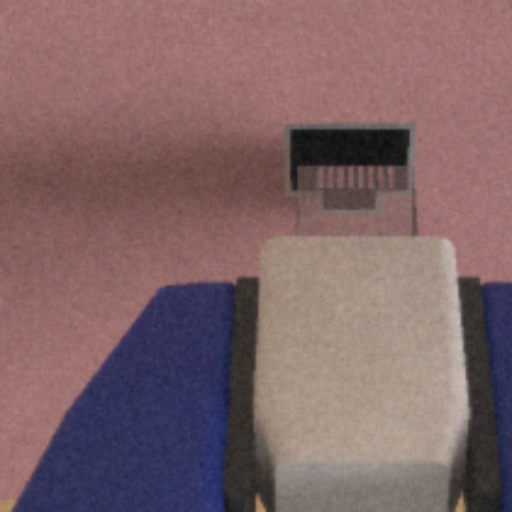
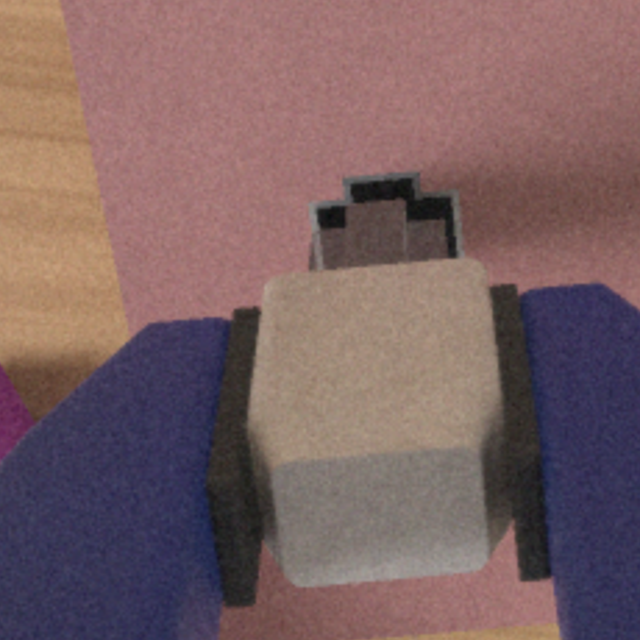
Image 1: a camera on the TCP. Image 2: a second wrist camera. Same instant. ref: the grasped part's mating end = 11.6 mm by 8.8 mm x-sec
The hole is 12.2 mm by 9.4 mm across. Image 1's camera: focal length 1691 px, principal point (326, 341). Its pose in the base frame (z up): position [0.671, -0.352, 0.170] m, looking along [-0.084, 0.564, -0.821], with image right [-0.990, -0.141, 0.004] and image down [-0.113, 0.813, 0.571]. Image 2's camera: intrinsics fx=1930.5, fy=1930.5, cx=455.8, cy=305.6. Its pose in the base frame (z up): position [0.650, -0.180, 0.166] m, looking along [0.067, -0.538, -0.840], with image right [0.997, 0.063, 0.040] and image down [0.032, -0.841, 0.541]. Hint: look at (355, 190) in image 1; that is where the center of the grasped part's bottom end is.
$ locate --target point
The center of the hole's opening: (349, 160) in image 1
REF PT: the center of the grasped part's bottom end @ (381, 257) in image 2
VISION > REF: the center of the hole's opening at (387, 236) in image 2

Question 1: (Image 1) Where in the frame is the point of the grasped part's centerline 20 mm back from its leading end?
(357, 320)
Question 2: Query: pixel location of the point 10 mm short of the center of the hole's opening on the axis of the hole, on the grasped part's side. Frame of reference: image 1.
(351, 209)
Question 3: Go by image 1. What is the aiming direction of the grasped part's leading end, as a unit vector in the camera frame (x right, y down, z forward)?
[0.00, -0.67, 0.75]
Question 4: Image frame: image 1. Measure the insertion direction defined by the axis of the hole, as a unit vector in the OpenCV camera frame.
[0.00, -0.57, 0.82]
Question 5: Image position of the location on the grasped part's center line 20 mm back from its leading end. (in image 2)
(381, 362)
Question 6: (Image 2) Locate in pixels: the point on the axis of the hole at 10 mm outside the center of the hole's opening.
(388, 295)
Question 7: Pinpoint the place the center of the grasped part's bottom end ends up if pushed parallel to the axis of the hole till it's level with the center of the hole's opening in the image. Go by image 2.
(381, 229)
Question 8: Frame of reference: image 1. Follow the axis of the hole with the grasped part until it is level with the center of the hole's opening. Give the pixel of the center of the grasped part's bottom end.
(354, 166)
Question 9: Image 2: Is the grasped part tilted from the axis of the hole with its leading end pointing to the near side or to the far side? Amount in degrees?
7.0 degrees to the far side
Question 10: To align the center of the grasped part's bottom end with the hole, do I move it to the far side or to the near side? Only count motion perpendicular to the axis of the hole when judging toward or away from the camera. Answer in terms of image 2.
far side
